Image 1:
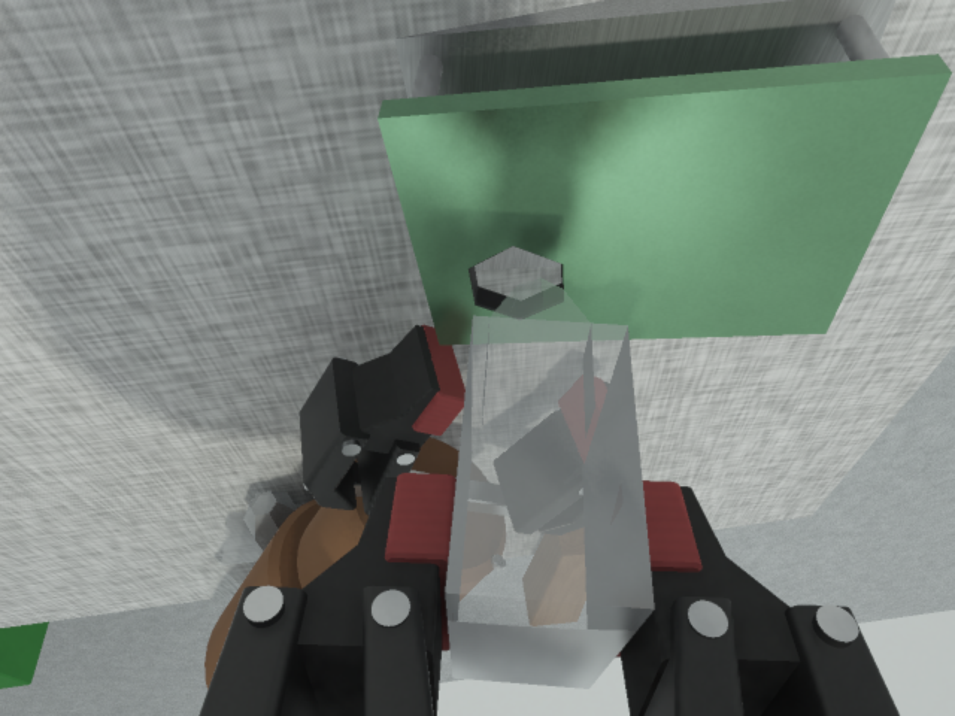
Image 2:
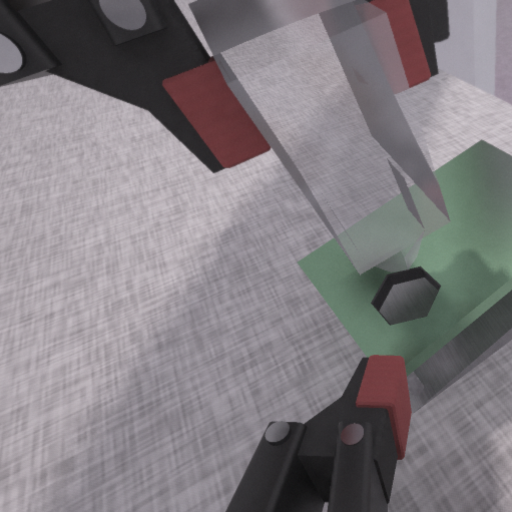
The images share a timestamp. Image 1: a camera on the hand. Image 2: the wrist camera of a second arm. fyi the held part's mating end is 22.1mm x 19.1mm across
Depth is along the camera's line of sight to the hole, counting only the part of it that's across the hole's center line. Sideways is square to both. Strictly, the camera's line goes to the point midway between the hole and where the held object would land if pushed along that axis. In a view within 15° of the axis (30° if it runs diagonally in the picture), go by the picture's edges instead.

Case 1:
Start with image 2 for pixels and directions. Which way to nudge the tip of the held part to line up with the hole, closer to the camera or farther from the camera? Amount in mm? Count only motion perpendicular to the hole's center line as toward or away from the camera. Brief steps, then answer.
Image 2: tip at (400, 259), hole at (405, 294)
Image 1: tip at (538, 296), hole at (517, 285)
Let g be the gap along the axis, d the offset away from image 2's camera, and s the offset to the right in image 2
s ≈ 3.6 mm
In image 2 it looks 10.5 mm out along the axis: 0.63 g + 0.78 d - 0.02 s = 10.5
In image 1 it looks 2.0 mm out along the axis: 0.72 g - 0.69 d + 0.09 s = 2.0
Solving: g = 8.6 mm, d = 6.6 mm
Final answer: 6.6 mm closer
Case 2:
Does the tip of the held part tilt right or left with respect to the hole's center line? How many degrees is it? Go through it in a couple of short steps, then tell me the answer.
Tip at (400, 259)
50 mm back along its center line: (322, 109)
If it were straight, that would be at (324, 108)
The difference has a component of 2.4 px left
At about 4.86 px/mm, that's 2.4 / 4.86 = 0.5 mm
Its tail end leans asin(0.5 / 50) = 1° that way, so its tip points right
Final answer: 1° right
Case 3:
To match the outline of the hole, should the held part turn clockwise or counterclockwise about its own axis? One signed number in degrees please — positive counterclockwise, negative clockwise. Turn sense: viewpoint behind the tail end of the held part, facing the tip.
8
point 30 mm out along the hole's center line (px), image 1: (513, 397)
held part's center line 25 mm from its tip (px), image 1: (536, 396)
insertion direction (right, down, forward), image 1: [0.06, -0.79, 0.60]
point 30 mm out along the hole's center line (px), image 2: (370, 229)
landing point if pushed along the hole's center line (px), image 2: (408, 275)
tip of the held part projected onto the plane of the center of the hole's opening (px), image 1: (538, 266)
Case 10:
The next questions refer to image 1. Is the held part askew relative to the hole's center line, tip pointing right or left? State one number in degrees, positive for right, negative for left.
1
